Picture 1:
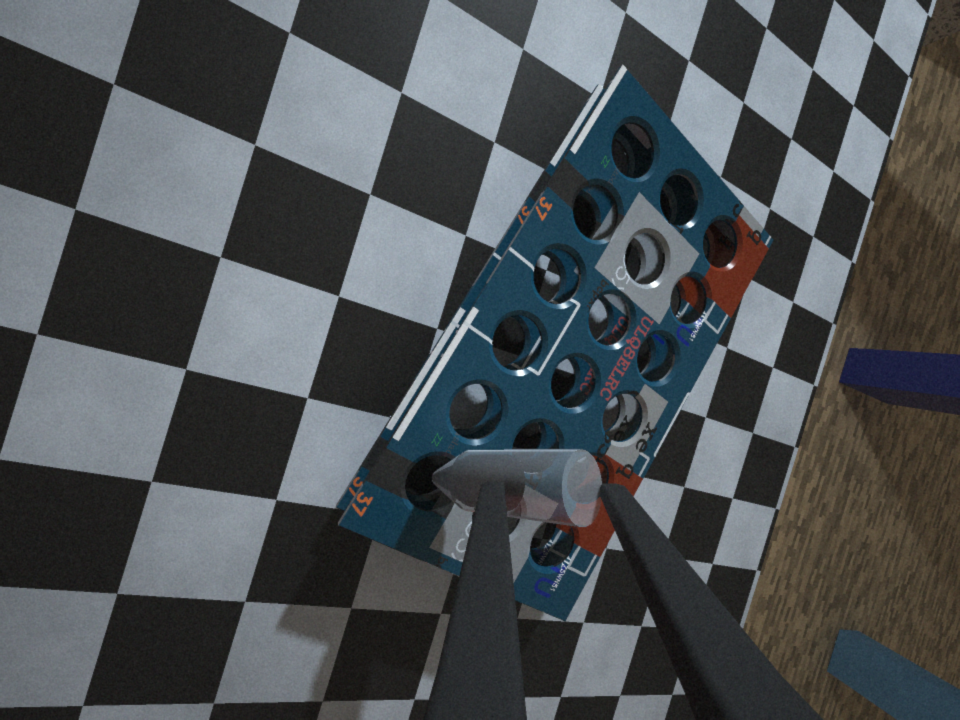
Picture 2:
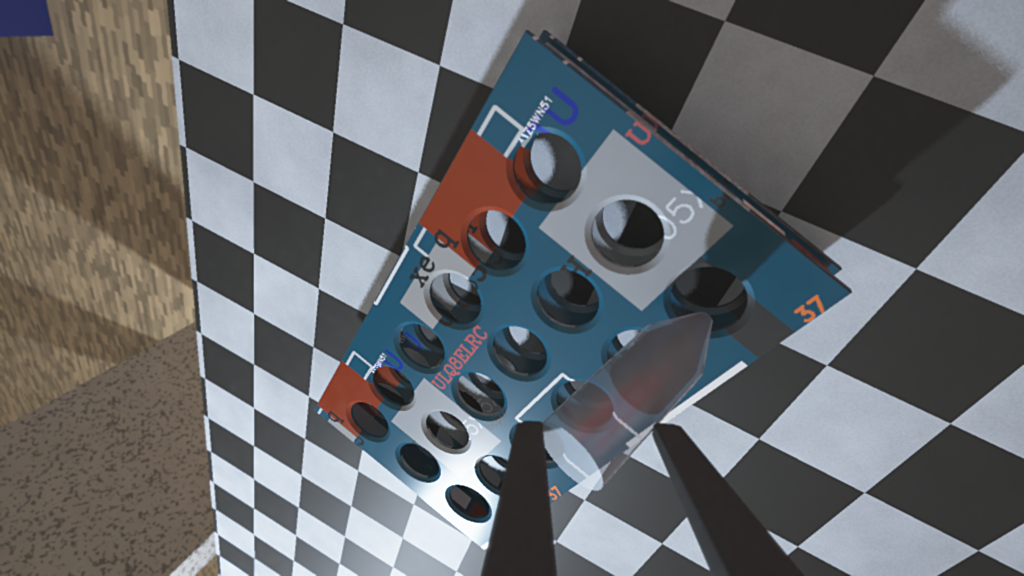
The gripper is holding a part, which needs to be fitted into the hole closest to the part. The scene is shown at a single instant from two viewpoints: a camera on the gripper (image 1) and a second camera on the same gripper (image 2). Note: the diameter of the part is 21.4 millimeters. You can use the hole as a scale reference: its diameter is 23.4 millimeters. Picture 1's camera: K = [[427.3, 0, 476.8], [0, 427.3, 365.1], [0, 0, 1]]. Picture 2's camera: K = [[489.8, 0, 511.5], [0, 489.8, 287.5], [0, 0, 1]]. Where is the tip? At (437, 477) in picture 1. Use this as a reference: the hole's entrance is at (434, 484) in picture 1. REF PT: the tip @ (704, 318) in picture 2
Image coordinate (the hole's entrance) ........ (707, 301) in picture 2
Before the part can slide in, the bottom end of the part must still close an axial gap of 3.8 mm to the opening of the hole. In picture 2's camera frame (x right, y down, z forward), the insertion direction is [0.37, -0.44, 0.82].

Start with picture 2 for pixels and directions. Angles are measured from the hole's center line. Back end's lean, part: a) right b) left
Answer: b
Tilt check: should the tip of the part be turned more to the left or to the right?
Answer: left
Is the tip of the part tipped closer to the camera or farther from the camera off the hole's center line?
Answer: closer
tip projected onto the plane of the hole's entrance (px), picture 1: (434, 474)
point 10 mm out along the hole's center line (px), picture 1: (441, 494)
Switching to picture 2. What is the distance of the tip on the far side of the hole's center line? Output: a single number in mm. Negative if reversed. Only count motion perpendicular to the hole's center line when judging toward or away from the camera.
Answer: 4.2
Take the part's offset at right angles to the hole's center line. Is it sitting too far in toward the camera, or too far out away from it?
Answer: Too far out away from it
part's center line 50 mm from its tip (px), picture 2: (606, 418)
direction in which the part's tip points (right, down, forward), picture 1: [-0.71, 0.14, 0.69]
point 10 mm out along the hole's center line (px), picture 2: (706, 317)
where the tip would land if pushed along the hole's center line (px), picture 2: (705, 313)
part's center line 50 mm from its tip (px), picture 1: (540, 484)
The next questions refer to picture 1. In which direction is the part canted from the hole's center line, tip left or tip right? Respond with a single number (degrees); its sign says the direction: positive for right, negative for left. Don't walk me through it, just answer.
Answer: -25
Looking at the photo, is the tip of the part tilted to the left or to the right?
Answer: To the left.
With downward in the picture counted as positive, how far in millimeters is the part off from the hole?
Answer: -4.2 mm
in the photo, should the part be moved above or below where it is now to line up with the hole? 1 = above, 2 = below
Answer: 2
